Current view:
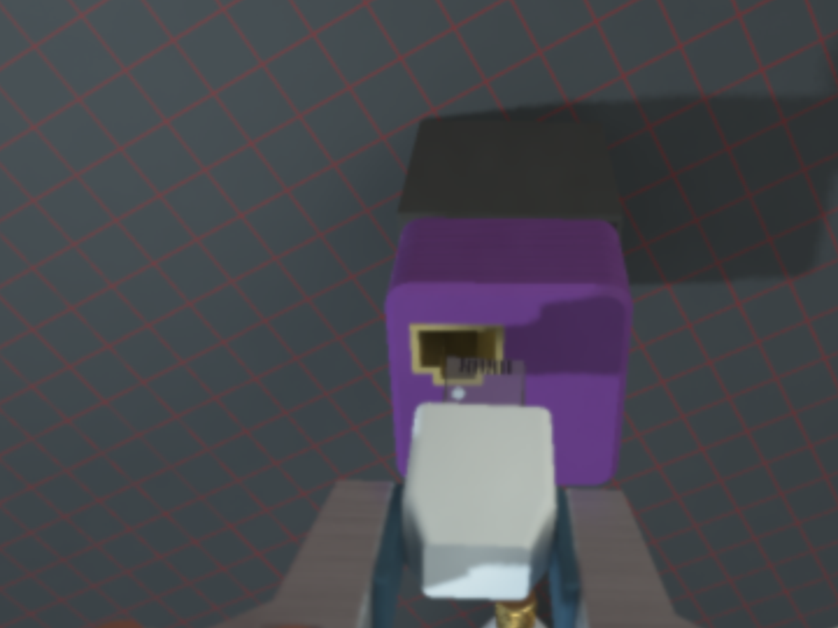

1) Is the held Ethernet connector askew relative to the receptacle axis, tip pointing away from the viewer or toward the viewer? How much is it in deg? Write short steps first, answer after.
Tip at (485, 375)
30 mm back along its center line: (478, 519)
If it were straight, that would be at (478, 520)
The difference has a component of 1.6 px toward the viewer
At about 5.79 px/mm, that's 1.6 / 5.79 = 0.3 mm
Its rear end leans asin(0.3 / 30) = 1° that way, so its tip points away from the viewer
Answer: 1° away

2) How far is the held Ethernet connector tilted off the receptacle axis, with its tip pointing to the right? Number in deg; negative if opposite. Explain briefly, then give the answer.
Tip at (485, 375)
30 mm back along its center line: (478, 519)
If it were straight, that would be at (478, 520)
The difference has a component of 0.3 px to the right
At about 8.04 px/mm, that's 0.3 / 8.04 = 0.0 mm
Its rear end leans asin(0.0 / 30) = 0° that way
Answer: 0

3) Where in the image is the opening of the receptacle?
(457, 349)

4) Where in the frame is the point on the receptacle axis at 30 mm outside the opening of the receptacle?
(444, 481)

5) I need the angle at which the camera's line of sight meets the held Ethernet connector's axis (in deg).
36

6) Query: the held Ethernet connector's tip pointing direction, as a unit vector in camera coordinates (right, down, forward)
[0.00, -0.51, 0.86]

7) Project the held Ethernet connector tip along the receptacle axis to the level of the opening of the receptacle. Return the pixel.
(486, 349)
